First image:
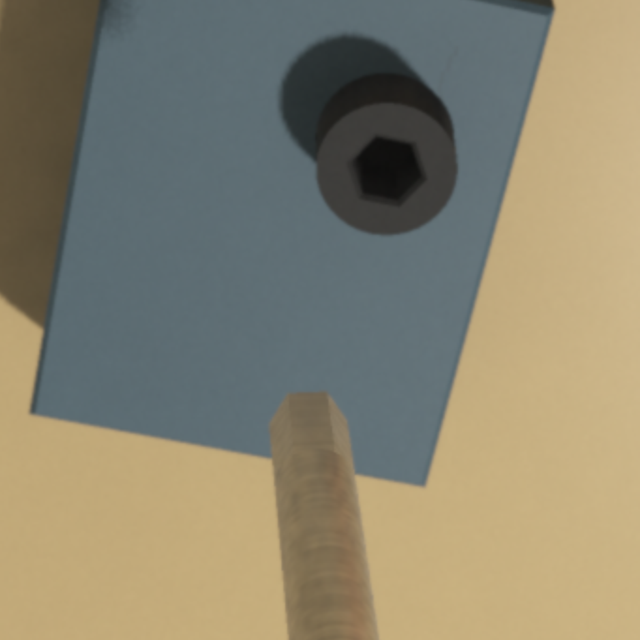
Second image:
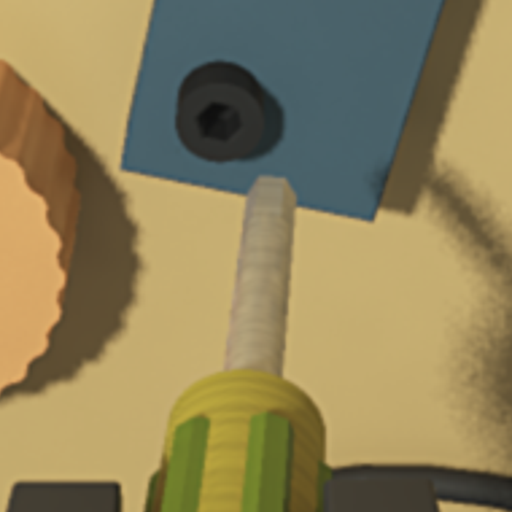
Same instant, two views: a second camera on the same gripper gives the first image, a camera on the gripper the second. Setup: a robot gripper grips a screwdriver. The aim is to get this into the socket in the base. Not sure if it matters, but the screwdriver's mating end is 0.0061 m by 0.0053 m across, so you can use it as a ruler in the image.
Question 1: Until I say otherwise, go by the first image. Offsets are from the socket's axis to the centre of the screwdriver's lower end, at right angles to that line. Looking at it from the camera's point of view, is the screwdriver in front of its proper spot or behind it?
behind
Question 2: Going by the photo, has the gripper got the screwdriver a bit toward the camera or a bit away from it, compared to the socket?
A bit away from the camera, 6.9 mm.
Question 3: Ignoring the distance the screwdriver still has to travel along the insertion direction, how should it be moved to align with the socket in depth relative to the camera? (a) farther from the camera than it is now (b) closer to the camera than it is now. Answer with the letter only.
b
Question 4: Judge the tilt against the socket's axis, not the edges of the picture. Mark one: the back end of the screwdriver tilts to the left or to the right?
right
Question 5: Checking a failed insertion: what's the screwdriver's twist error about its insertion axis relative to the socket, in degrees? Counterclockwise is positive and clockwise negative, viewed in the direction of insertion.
13°
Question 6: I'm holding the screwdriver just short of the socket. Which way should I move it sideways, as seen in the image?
Right.
